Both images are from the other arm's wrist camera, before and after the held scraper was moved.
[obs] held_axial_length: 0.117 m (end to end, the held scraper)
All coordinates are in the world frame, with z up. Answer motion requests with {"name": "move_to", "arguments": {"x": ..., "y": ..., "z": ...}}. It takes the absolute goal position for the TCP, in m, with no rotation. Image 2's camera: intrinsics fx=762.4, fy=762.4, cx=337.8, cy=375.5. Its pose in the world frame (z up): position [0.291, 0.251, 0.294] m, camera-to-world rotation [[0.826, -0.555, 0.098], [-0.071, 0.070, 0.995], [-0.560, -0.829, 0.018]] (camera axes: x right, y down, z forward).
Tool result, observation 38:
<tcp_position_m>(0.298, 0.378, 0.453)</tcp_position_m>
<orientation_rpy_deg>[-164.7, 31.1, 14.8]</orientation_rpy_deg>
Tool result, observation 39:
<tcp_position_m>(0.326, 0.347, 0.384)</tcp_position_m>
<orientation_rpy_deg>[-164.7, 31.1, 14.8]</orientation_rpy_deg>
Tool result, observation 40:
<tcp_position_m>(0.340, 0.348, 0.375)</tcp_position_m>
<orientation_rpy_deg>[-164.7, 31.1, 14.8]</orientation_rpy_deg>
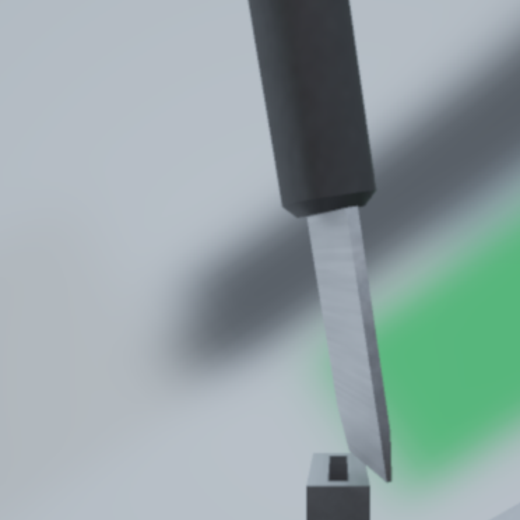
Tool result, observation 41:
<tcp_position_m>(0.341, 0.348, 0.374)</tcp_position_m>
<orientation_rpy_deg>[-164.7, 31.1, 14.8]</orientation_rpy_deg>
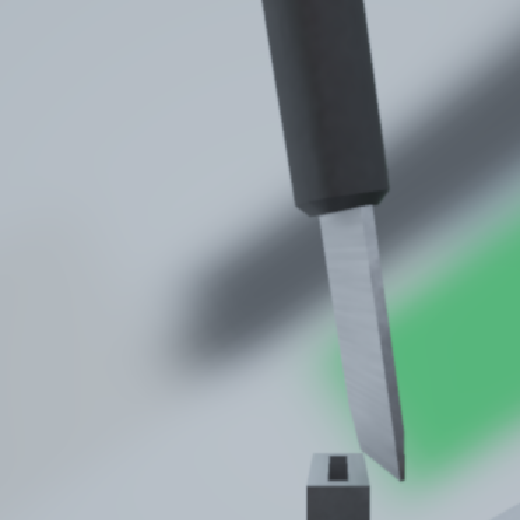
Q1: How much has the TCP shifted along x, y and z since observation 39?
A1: (0.015, 0.001, -0.010)

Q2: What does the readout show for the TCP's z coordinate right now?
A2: 0.374
